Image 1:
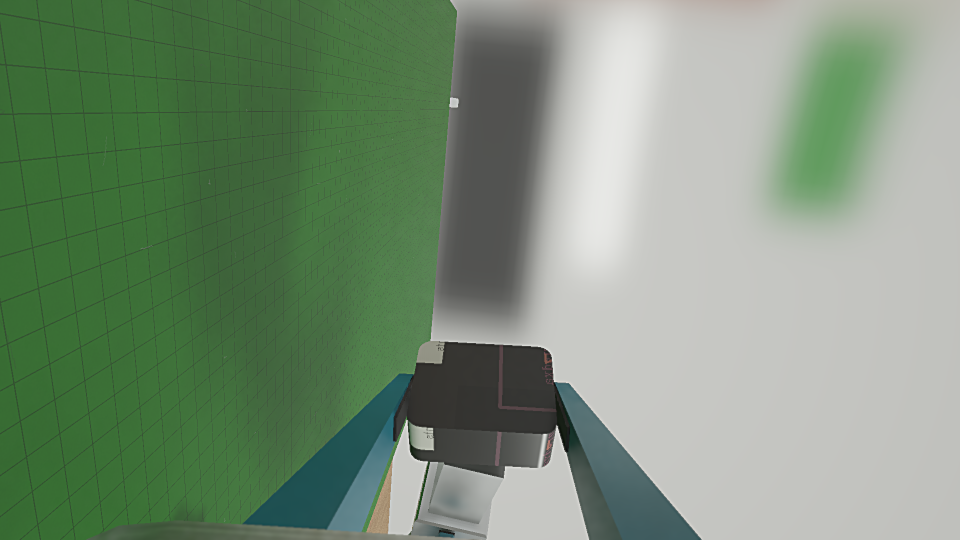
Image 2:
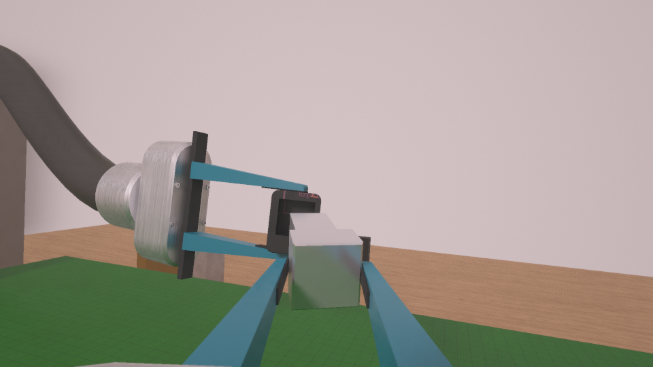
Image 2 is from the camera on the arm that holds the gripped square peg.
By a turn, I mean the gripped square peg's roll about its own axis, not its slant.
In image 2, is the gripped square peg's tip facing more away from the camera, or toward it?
Away
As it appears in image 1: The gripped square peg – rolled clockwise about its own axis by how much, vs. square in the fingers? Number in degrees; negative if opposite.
0
